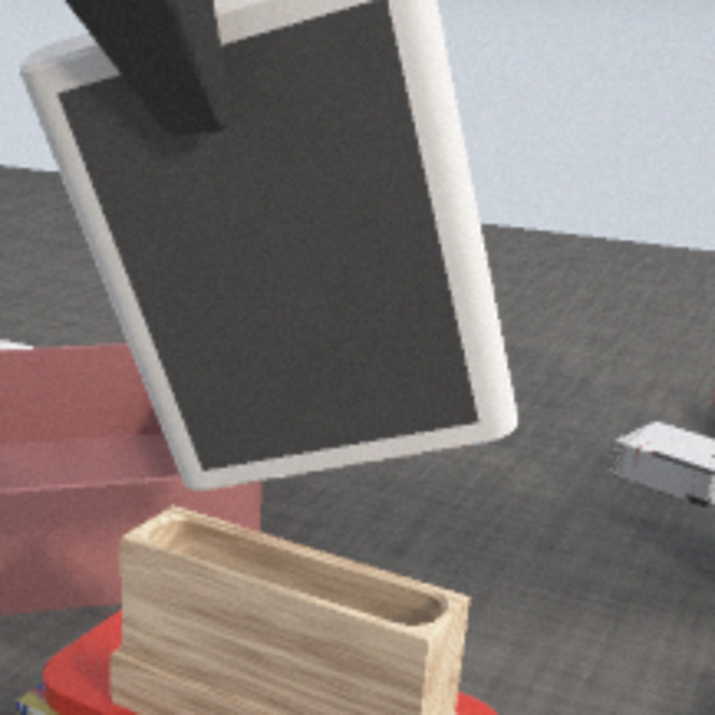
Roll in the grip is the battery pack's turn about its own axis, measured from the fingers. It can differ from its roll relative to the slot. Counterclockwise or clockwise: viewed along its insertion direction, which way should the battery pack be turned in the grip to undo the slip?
It should be turned clockwise in the grip.
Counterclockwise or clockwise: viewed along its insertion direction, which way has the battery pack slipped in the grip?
It has slipped counterclockwise in the grip.
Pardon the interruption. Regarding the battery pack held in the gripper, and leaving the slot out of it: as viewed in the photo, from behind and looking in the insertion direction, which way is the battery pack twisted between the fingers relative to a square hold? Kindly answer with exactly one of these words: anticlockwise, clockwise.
anticlockwise
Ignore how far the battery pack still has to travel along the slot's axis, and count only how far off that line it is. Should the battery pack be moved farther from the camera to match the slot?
Yes
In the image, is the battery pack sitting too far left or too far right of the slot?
Right
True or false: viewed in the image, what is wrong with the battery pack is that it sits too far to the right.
True
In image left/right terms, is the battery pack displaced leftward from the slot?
No
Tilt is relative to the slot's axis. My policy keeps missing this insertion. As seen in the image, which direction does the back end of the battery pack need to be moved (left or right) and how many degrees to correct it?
Right, 17.6 degrees
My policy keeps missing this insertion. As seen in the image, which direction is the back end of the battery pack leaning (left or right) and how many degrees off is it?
Left, 17.6 degrees
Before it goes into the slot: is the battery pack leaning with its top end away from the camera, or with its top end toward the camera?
toward
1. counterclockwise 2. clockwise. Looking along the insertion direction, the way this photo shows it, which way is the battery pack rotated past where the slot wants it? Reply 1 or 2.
1
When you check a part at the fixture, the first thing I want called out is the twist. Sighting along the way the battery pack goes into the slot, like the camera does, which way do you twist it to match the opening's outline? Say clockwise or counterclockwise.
clockwise
